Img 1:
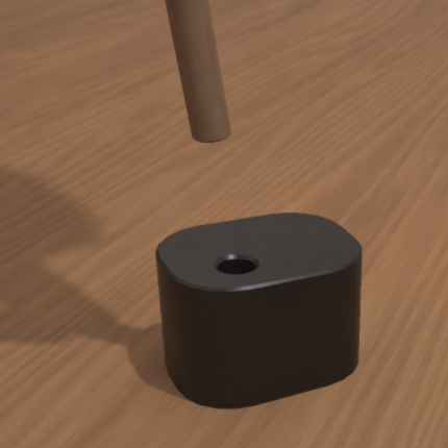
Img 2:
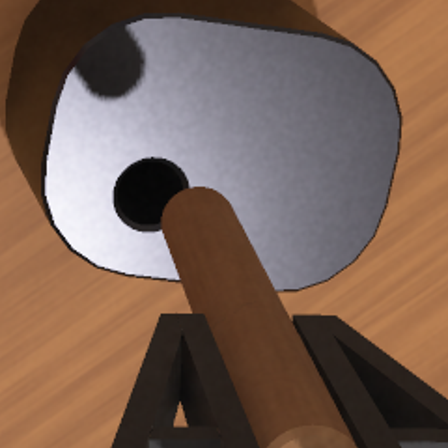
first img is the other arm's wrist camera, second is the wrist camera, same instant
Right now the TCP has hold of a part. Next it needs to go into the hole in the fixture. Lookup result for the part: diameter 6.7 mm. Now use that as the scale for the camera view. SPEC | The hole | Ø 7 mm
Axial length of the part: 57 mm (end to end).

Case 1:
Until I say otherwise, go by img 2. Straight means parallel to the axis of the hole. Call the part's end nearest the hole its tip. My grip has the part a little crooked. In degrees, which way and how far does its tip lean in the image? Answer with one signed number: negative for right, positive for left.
-7°
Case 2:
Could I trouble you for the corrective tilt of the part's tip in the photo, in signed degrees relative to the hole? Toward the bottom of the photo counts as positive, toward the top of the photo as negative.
-2°
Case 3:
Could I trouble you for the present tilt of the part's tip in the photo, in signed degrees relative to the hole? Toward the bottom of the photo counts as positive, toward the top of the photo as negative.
+2°
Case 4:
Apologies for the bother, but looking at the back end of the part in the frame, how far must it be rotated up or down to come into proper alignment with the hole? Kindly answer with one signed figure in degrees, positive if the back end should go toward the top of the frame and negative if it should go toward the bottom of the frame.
-2°
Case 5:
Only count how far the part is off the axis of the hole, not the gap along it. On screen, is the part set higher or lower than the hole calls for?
higher
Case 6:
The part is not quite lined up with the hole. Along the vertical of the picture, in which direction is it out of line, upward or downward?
Upward
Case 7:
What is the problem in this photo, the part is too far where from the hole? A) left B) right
A
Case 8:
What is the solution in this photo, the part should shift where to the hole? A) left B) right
B
